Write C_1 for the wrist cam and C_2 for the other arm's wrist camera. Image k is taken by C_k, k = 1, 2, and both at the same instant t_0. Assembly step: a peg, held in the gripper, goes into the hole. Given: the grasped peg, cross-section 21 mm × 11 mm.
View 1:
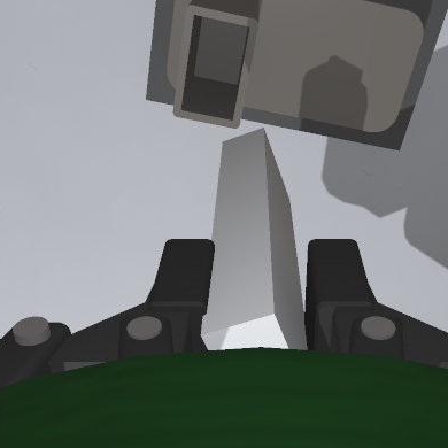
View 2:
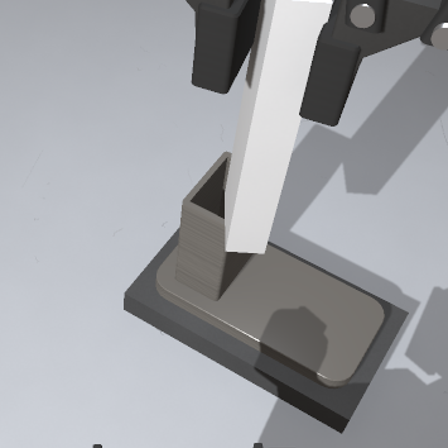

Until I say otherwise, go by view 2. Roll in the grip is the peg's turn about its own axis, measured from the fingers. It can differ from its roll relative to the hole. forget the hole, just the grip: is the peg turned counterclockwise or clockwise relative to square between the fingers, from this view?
counterclockwise
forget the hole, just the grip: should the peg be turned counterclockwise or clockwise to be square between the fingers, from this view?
clockwise
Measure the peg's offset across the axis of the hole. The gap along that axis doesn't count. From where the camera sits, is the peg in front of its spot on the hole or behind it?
in front
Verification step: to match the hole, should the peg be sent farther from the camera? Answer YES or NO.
YES
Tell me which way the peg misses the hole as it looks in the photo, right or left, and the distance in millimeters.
Right, 6.7 millimeters
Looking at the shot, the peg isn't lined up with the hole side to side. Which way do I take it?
Left
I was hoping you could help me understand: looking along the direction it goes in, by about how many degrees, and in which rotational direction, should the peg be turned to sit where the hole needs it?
31° clockwise
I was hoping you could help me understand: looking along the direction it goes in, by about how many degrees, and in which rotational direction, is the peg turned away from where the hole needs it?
31° counterclockwise
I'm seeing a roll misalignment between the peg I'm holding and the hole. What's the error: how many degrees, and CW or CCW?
31° CCW
